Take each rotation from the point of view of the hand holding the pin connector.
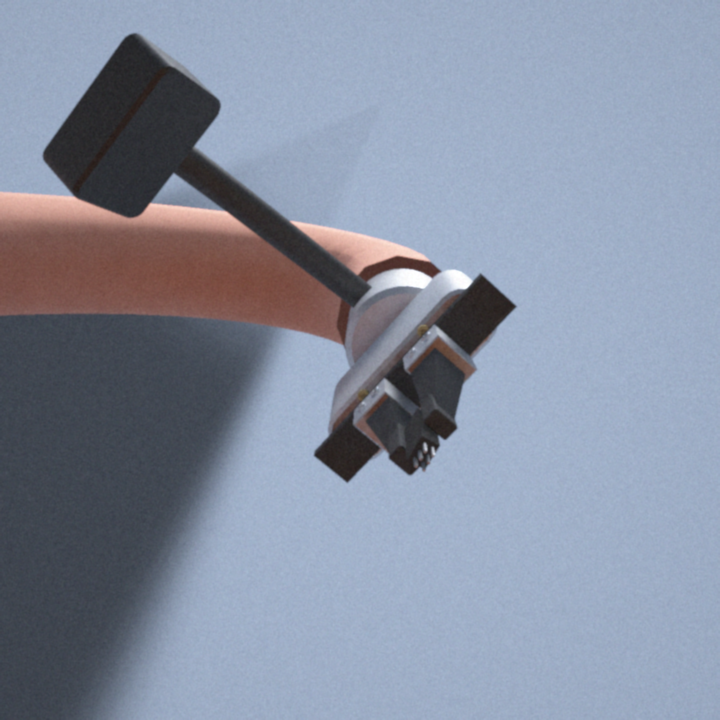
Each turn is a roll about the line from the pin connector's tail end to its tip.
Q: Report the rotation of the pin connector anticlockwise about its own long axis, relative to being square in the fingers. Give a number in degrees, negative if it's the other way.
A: -13
